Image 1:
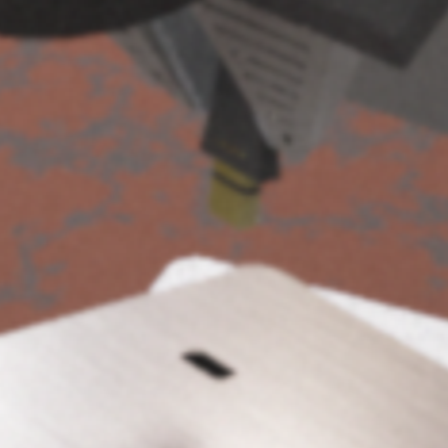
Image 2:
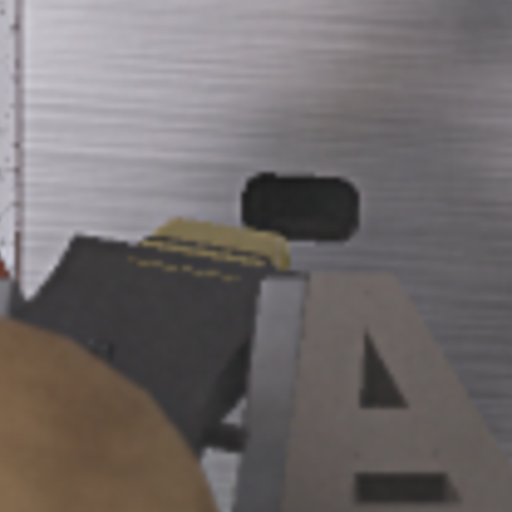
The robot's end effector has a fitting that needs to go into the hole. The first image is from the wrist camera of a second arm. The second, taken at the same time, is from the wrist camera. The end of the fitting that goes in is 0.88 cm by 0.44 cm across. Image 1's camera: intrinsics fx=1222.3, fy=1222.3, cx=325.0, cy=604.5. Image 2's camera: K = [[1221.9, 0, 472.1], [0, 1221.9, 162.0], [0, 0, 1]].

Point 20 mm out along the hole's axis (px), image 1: (225, 257)
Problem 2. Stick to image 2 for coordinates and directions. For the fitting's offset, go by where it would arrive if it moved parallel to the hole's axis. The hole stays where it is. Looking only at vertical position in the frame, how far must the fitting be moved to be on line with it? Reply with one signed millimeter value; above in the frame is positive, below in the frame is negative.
-1.8 mm
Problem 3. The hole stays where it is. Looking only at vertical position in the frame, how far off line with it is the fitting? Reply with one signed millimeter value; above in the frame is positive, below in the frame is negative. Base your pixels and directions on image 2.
+1.8 mm
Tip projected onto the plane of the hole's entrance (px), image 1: (209, 359)
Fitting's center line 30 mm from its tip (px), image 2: (63, 426)
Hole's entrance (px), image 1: (208, 364)
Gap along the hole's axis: 25.9 mm
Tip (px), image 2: (225, 255)
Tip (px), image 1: (232, 218)
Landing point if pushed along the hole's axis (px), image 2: (286, 188)
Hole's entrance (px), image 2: (300, 208)
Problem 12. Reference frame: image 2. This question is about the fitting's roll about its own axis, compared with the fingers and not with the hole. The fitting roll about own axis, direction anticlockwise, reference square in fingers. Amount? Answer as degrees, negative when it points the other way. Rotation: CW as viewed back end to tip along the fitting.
-10
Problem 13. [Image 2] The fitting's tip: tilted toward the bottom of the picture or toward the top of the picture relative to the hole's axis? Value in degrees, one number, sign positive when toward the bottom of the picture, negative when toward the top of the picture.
-1
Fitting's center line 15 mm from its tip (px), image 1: (243, 125)
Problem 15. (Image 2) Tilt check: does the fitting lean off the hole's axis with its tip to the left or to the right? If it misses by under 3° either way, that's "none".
none
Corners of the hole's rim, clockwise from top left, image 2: (244, 173), (359, 181), (356, 242), (242, 235)
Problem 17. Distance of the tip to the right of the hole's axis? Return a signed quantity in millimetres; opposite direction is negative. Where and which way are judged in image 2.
-1.2
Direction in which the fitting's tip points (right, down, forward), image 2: [0.03, -0.17, 0.98]
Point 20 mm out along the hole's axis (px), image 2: (259, 261)
